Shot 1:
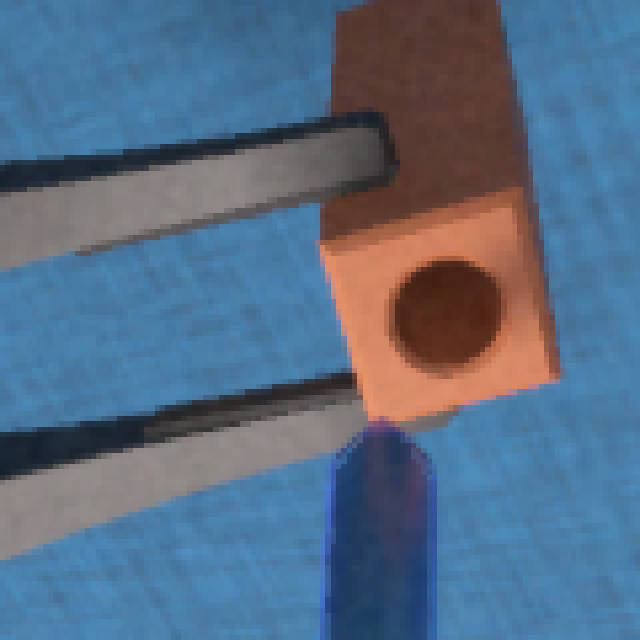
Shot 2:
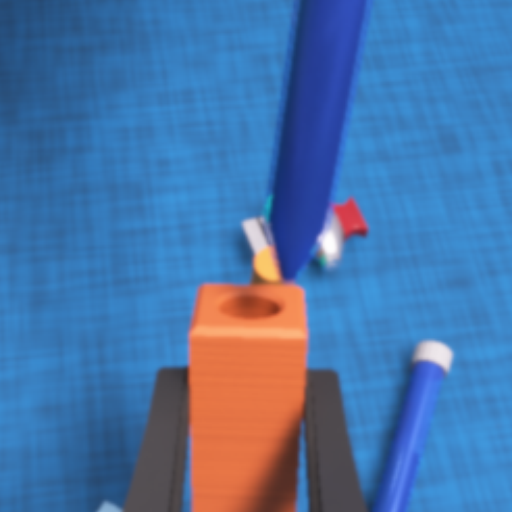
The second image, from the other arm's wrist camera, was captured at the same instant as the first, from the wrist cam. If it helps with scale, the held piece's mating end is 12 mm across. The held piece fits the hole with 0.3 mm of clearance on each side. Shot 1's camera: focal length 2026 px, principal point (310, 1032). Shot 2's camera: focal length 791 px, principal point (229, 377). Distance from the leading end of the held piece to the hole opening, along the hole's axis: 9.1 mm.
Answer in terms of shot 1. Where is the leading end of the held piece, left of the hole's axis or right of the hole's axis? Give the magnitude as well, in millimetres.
Left, 7.7 mm
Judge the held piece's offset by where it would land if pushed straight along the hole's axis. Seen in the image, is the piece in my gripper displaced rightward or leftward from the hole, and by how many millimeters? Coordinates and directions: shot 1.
Leftward, 7.7 mm
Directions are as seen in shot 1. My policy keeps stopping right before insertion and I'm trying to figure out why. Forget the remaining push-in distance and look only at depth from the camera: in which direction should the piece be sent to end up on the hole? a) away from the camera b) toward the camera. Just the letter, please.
b
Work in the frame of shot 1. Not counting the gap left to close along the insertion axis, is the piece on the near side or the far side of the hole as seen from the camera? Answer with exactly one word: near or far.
far
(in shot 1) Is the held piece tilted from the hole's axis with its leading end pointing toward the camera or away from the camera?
Toward
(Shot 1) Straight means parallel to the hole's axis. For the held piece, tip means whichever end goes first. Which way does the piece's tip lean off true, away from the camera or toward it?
Toward
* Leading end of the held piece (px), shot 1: (382, 428)
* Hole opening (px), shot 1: (448, 316)
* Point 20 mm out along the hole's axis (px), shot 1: (452, 391)
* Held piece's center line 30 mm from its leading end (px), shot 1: (379, 586)
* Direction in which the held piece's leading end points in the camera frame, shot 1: [0.04, -0.74, 0.67]
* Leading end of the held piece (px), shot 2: (286, 282)
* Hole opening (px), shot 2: (250, 304)
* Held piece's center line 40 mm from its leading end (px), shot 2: (324, 55)
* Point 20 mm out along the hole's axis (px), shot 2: (252, 208)
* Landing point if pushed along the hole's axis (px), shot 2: (284, 325)
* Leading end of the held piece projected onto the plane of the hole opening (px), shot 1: (383, 394)
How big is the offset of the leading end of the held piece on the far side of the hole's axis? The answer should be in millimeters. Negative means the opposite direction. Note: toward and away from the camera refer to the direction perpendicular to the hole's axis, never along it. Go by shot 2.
-9.5
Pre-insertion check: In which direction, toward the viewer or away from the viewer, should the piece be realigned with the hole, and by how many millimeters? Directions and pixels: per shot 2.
Away from the viewer, 9.5 mm
